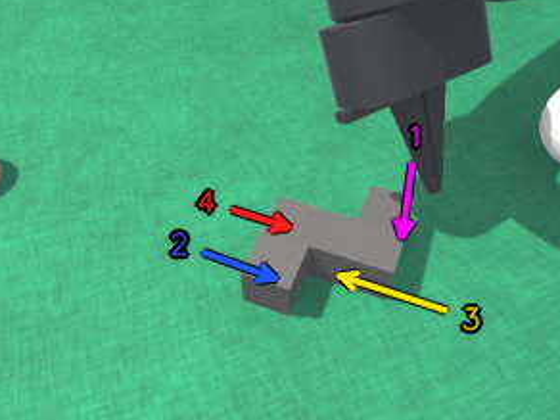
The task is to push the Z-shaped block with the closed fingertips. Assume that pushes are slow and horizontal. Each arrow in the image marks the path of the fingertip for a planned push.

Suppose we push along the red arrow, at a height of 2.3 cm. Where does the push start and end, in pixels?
From (232, 209) to (288, 227)

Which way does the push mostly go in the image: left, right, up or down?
right

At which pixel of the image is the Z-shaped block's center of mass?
(331, 247)

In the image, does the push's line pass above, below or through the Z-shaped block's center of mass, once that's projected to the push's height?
Through it

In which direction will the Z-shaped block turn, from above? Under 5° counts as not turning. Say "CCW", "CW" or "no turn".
no turn
